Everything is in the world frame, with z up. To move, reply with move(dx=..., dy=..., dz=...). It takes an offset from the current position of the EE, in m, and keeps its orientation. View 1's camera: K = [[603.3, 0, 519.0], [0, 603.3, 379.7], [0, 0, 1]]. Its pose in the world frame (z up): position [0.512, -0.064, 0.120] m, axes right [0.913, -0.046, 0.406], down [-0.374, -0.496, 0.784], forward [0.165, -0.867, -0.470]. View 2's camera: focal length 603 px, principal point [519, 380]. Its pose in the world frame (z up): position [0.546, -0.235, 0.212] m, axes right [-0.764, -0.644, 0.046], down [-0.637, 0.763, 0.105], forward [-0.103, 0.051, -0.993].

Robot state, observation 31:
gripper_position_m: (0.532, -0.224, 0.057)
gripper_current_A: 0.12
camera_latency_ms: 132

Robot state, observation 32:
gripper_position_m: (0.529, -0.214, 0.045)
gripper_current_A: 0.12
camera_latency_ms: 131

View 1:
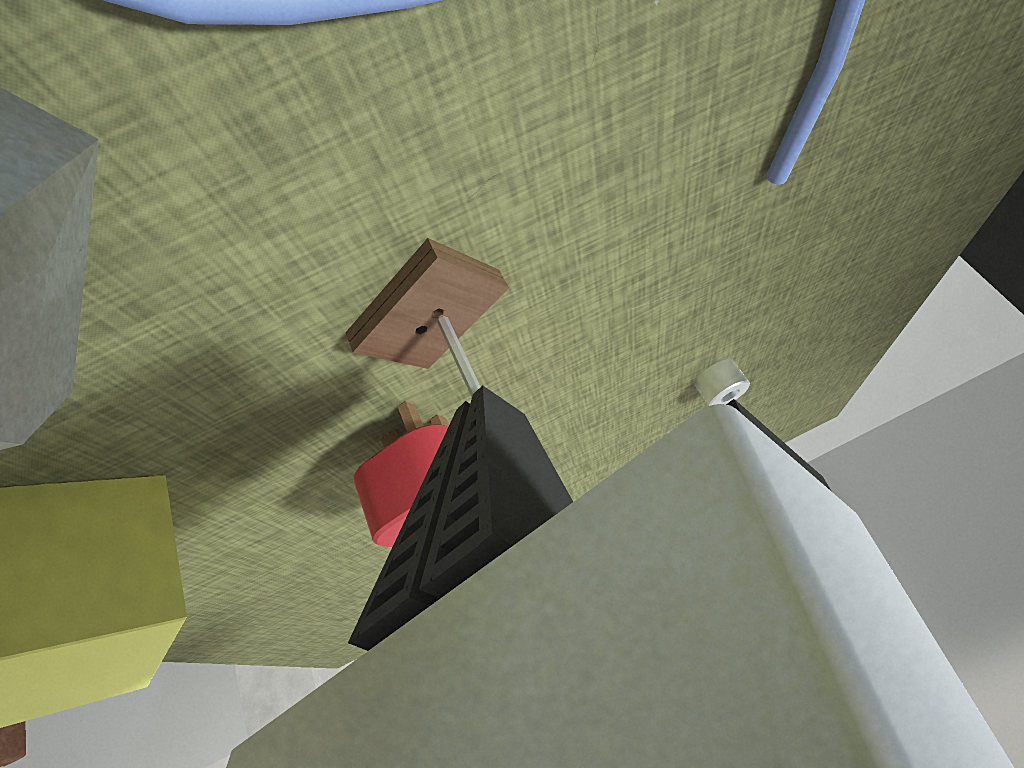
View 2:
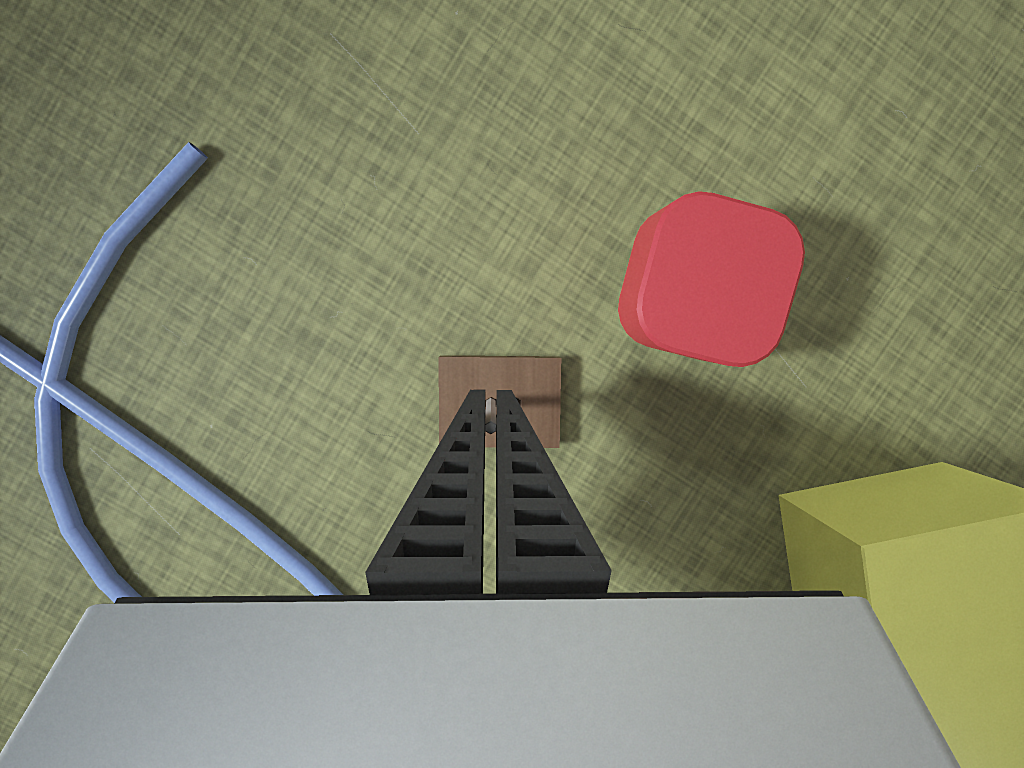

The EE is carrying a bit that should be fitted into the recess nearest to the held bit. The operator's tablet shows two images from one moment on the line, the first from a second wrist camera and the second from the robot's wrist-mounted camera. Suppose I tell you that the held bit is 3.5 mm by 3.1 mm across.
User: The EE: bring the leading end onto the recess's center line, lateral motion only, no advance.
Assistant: move(dx=-0.001, dy=0.000, dz=0.000)

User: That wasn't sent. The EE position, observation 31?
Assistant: (0.532, -0.224, 0.057)

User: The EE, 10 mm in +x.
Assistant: move(dx=0.010, dy=0.000, dz=0.000)
